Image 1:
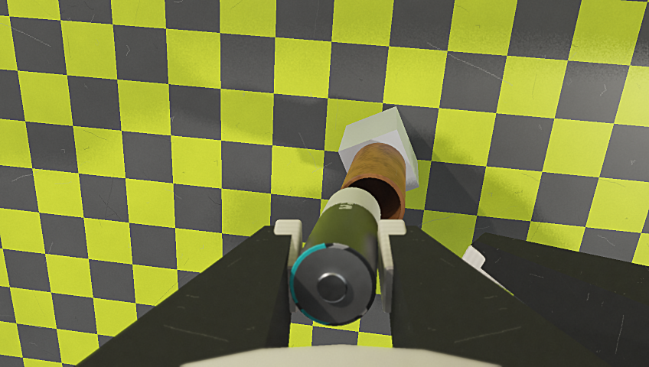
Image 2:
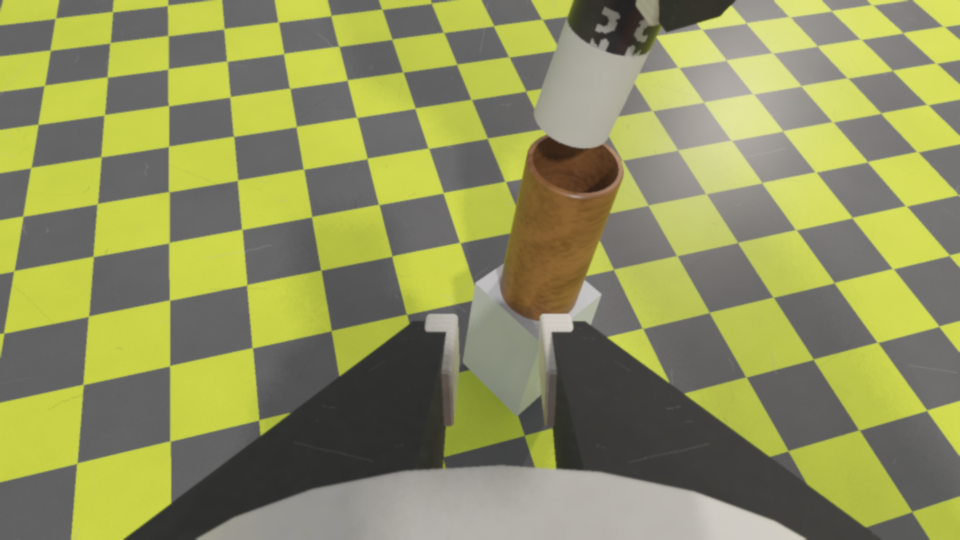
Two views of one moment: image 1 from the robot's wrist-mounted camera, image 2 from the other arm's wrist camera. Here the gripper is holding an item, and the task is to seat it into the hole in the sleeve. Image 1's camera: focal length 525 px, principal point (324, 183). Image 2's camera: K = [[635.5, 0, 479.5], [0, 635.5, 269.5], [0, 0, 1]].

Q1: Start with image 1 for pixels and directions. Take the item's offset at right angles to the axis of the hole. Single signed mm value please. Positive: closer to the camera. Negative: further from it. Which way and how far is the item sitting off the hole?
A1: -2
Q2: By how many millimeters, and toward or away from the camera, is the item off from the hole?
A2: 2 mm away from the camera.
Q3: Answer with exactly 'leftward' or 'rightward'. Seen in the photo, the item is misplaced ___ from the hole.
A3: leftward
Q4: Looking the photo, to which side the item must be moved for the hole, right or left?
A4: Right
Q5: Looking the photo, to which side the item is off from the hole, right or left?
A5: Left
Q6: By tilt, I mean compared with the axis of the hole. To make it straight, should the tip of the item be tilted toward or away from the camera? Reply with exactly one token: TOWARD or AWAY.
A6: TOWARD
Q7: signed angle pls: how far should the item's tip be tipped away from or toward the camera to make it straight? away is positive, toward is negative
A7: -7°
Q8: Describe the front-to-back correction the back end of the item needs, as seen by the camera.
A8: Leaning away from the camera
